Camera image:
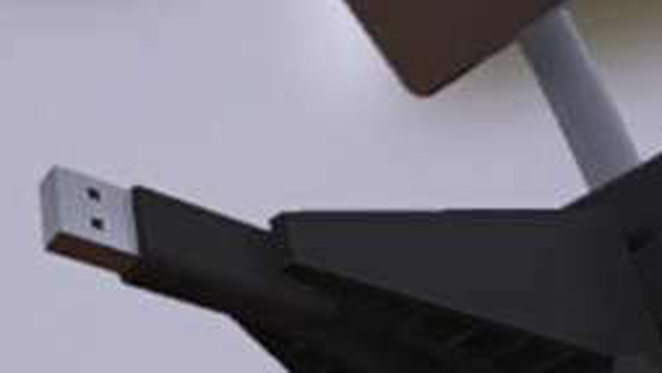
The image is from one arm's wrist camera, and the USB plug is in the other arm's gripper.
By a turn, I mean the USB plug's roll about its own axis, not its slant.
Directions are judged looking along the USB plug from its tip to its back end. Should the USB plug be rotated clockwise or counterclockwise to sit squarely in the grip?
Clockwise
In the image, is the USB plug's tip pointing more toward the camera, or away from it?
Toward
